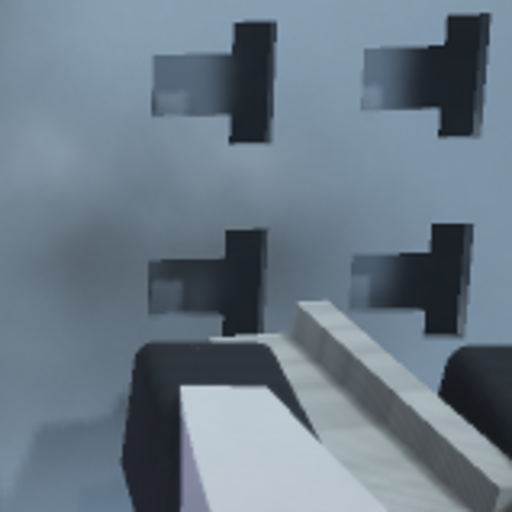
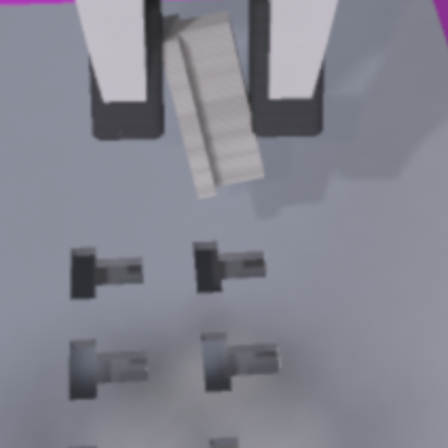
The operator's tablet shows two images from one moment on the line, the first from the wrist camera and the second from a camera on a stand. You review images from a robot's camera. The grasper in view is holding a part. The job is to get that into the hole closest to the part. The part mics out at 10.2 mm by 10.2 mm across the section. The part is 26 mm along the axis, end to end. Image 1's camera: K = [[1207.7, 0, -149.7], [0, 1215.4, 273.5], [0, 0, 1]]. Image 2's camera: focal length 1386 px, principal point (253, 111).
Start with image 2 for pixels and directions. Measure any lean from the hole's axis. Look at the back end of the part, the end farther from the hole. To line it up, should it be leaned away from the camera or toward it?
Toward it
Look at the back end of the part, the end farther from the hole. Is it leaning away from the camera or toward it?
Away
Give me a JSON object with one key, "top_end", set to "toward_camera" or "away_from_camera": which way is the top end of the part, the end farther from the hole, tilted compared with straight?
{"top_end": "away_from_camera"}
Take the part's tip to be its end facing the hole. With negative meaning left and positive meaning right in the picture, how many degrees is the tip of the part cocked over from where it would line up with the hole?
12.9°
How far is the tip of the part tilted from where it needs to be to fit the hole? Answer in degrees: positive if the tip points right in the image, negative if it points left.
+12.9°
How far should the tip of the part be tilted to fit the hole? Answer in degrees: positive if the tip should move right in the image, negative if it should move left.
-12.9°
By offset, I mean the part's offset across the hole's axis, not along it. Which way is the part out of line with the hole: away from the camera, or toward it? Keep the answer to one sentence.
It is out of line away from the camera.
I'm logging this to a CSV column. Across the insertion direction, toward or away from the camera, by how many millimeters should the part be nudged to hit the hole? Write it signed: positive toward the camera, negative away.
1.8
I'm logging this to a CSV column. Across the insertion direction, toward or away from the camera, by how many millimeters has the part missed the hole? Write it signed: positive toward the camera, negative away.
-1.8
